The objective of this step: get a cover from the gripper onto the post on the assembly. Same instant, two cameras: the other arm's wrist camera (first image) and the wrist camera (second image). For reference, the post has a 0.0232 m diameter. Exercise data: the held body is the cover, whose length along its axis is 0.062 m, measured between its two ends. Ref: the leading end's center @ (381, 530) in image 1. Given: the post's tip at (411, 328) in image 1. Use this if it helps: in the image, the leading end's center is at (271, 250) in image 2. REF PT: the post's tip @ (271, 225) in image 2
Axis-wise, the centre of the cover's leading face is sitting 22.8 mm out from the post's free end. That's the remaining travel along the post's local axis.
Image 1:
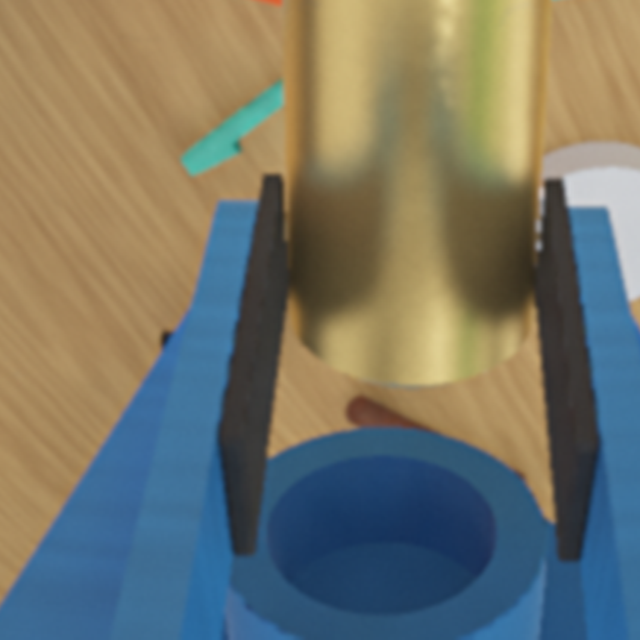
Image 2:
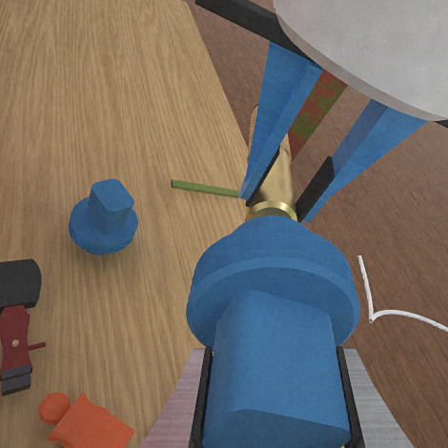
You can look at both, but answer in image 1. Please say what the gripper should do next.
Tilt the cover's rear end 2.4° towards the camera, pivoting on its leading end. Move the cover 3 mm right and 5 mm away from the camera. Then guide it straight on.
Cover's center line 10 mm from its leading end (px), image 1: (383, 592)
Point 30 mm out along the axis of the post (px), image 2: (272, 275)
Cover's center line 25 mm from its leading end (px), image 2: (272, 306)
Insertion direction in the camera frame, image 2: [-0.01, -0.52, 0.85]
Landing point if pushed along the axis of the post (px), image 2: (270, 215)
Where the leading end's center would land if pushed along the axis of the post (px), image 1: (382, 357)
